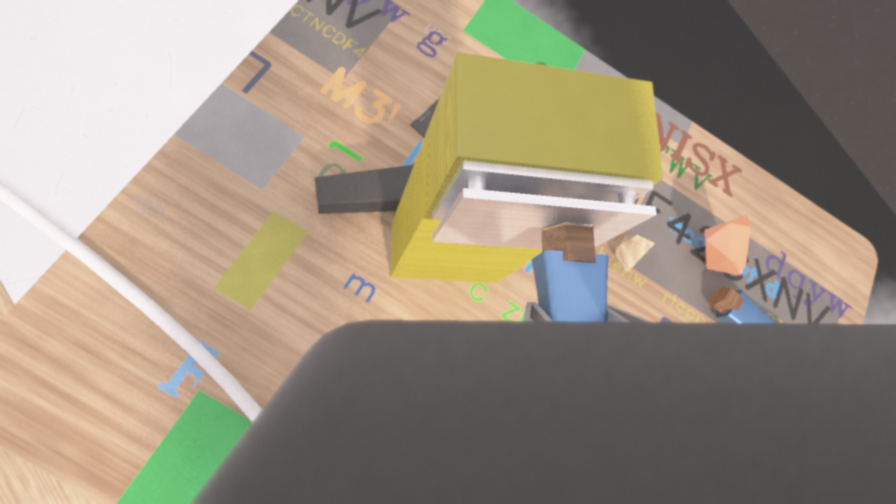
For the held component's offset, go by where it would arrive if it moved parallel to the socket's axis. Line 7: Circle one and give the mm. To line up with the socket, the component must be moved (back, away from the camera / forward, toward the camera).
Back, away from the camera, 2 mm
